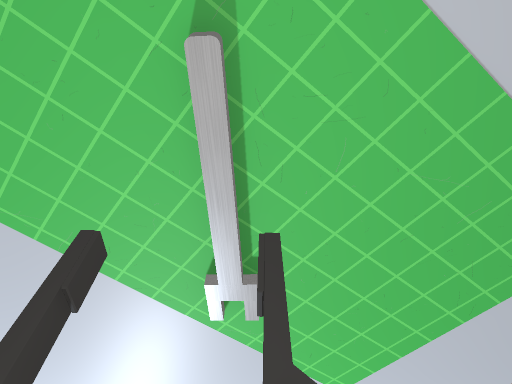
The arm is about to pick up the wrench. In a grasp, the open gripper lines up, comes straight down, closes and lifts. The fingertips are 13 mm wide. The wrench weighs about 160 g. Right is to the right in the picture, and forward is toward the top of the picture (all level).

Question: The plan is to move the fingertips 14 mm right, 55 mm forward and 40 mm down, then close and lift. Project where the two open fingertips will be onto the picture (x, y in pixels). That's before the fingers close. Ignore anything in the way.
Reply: [145, 73] and [297, 73]

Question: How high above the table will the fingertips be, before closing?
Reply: 4 mm

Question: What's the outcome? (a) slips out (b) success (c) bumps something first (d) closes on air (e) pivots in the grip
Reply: b

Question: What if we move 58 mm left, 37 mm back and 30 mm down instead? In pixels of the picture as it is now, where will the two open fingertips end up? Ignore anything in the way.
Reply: [33, 256] and [148, 258]

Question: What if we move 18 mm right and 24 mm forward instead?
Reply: [139, 192] and [311, 194]

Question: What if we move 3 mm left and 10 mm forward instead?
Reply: [91, 223] and [252, 225]

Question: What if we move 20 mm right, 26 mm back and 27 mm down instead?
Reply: [177, 246] and [301, 248]

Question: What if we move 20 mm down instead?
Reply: [121, 211] and [259, 213]

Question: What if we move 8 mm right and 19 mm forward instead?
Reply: [113, 203] and [280, 205]
